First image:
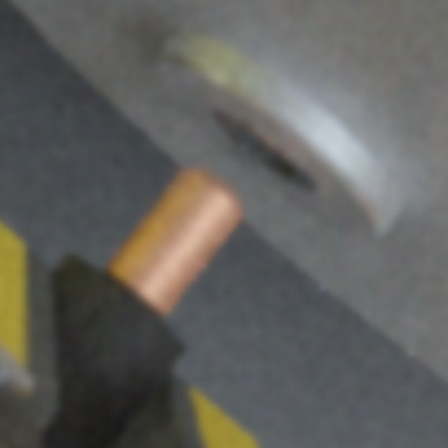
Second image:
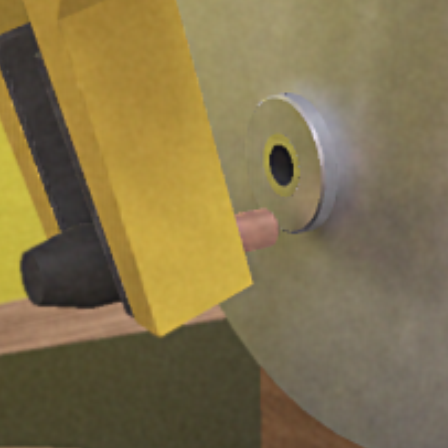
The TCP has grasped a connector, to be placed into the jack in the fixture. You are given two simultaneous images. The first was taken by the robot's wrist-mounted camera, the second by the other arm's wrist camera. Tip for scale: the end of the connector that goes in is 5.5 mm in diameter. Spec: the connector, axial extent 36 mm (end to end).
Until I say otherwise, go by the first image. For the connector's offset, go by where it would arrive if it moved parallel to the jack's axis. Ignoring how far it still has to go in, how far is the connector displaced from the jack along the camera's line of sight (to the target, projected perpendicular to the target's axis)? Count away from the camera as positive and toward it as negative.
+8.4 mm
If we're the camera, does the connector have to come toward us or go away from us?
toward us
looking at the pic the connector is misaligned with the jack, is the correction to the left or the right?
to the right
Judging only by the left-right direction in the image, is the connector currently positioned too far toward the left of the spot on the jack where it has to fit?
Yes
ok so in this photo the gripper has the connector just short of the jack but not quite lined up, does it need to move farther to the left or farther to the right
farther to the right
